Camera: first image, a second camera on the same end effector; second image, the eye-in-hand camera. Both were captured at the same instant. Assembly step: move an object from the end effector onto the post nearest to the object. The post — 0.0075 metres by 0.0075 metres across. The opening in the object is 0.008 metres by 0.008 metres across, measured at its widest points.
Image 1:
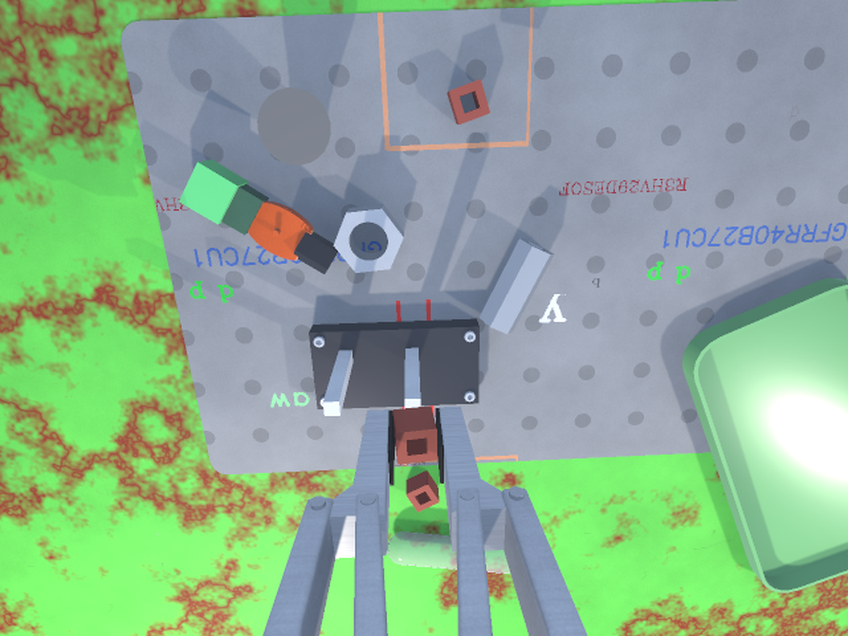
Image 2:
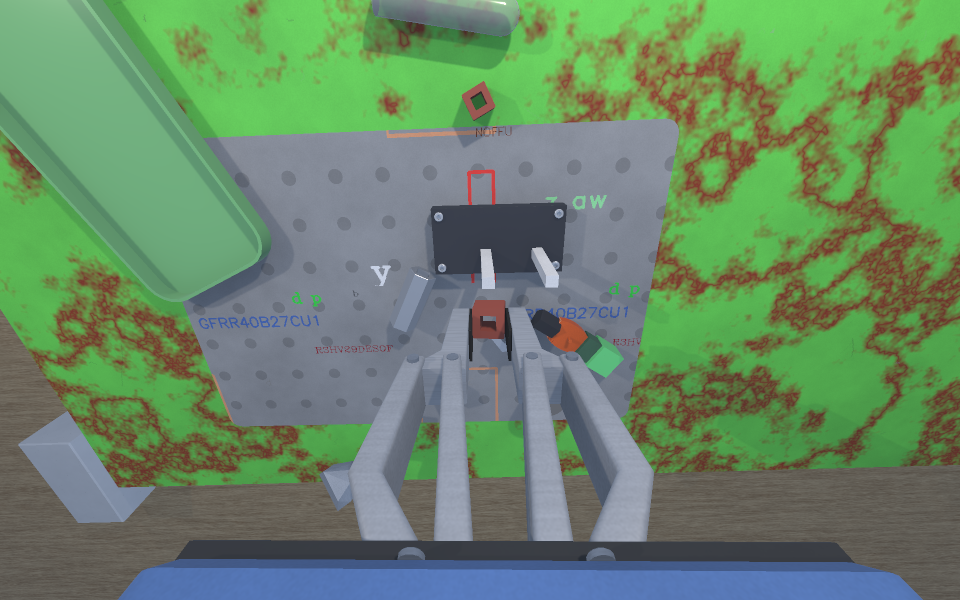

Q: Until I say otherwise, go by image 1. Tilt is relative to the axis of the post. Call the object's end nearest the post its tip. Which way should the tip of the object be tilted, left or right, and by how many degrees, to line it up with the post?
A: Right, 7 degrees
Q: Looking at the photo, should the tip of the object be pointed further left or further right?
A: It should be pointed further right.
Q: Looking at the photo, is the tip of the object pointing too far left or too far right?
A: It's pointing too far left.
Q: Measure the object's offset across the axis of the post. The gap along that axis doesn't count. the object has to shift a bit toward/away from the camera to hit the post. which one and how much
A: away, 7.4 mm
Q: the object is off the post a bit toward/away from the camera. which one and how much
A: toward, 7.4 mm
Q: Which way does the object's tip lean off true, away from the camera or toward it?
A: Toward
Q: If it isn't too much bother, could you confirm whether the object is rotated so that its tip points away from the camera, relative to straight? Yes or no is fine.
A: No
